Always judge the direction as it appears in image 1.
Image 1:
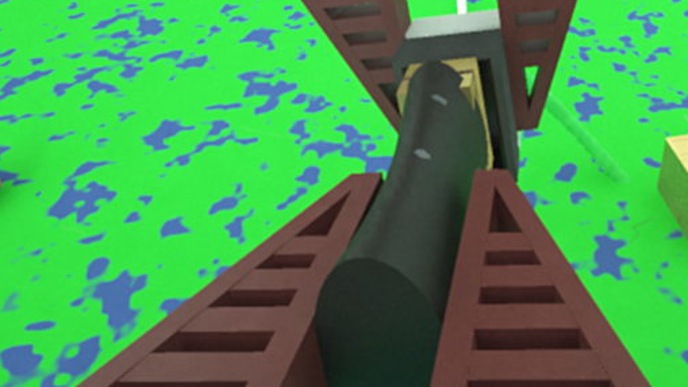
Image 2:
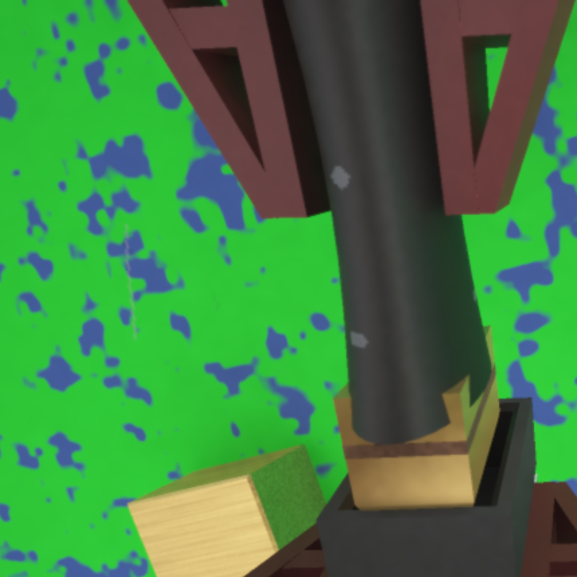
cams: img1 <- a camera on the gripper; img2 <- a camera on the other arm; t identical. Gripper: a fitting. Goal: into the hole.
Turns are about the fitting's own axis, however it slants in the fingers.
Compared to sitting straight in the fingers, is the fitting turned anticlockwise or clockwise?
anticlockwise
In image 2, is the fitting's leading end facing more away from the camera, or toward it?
away
